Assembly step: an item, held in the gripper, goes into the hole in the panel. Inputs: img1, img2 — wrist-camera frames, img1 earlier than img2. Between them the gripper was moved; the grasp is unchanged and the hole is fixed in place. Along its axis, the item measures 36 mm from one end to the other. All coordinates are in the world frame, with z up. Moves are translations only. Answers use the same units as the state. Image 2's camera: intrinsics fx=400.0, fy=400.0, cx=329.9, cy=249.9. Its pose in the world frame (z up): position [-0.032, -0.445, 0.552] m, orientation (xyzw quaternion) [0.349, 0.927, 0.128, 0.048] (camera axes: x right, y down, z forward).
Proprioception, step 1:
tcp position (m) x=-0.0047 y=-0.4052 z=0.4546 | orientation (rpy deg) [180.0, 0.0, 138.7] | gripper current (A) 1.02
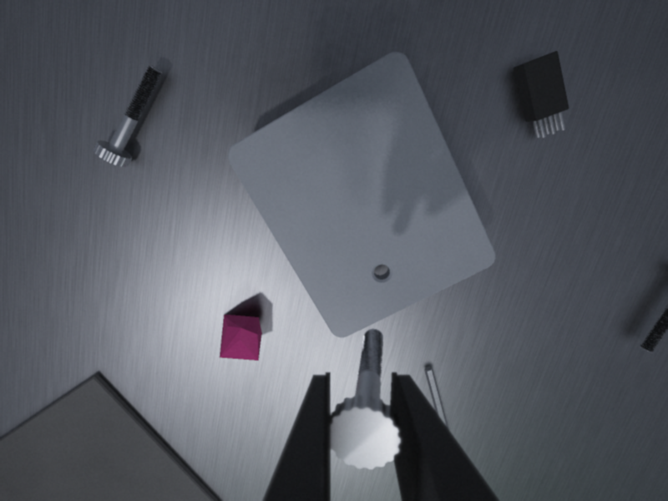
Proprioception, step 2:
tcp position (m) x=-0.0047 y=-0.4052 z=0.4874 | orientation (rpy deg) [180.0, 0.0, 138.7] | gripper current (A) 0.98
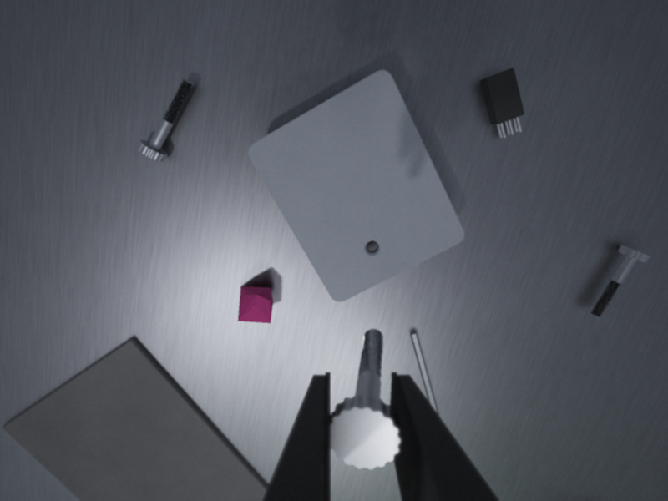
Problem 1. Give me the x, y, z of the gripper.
x=-0.0047 y=-0.4052 z=0.4874

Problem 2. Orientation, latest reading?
[180.0, 0.0, 138.7]

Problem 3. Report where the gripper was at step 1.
x=-0.0047 y=-0.4052 z=0.4546

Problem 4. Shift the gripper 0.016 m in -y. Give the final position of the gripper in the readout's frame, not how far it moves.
x=-0.0047 y=-0.4212 z=0.4874
